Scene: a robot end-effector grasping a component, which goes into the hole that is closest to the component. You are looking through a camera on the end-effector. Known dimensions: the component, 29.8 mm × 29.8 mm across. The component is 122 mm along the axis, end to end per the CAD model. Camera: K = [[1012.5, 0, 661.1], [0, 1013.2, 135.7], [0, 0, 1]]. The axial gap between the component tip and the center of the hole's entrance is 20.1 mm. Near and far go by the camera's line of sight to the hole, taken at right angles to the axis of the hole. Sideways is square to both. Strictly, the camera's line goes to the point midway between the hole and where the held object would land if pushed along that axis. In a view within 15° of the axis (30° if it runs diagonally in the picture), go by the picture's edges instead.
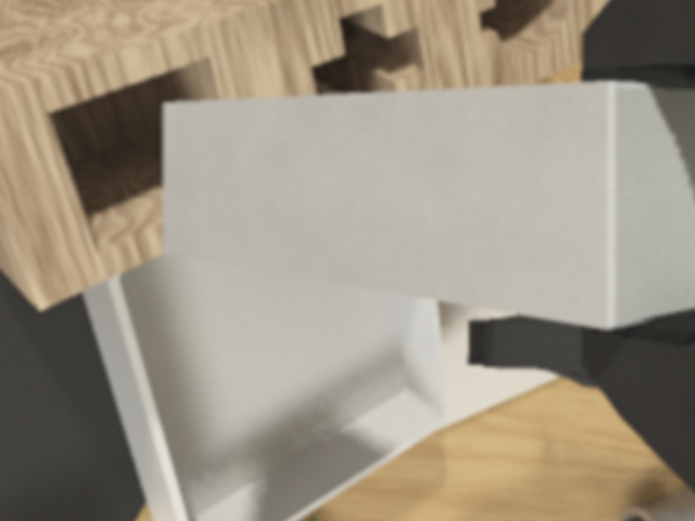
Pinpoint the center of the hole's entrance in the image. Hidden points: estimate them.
(156, 153)

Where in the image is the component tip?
(235, 175)

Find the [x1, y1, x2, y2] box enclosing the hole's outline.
[50, 58, 245, 251]

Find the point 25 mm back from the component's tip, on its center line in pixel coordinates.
(298, 179)

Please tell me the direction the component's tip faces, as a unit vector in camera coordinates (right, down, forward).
[-0.76, 0.00, 0.65]

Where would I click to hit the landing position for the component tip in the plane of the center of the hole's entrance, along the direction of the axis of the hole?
(189, 144)

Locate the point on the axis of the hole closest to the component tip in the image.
(200, 186)

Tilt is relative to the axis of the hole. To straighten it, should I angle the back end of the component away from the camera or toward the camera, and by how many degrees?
Away from the camera, 13 degrees

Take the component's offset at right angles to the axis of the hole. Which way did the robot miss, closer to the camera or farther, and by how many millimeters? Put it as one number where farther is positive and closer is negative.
+4.7 mm

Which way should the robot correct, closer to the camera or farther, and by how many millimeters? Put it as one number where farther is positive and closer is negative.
-4.7 mm

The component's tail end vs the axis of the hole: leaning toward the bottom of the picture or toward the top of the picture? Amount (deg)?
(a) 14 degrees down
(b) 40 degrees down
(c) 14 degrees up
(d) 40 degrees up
c

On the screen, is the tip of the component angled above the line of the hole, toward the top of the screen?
No

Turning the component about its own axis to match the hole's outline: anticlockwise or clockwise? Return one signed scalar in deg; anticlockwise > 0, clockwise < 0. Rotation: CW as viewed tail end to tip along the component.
23

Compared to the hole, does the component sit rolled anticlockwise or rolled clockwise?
Clockwise

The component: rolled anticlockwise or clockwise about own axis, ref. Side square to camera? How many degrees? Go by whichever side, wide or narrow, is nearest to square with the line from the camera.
Anticlockwise, 5 degrees

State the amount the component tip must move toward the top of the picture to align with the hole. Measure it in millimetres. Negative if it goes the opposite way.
-5.5

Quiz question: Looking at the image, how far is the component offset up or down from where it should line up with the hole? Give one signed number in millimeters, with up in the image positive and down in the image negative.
+5.5 mm

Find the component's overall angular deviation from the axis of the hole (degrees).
19 degrees
